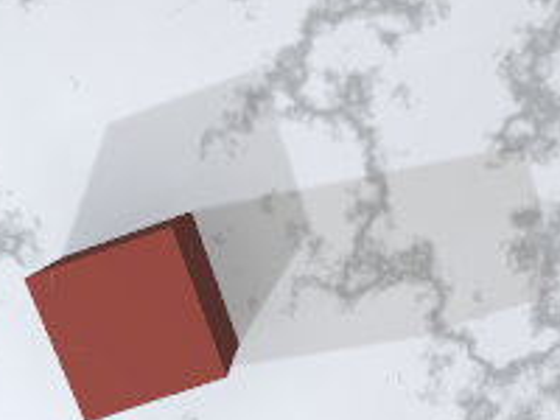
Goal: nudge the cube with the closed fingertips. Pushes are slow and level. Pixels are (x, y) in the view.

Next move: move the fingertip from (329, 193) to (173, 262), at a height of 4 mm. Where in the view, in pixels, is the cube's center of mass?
(140, 313)

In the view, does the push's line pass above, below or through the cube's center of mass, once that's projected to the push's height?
Above it

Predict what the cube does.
It slides, and turns counterclockwise by about 20° (seen from above).
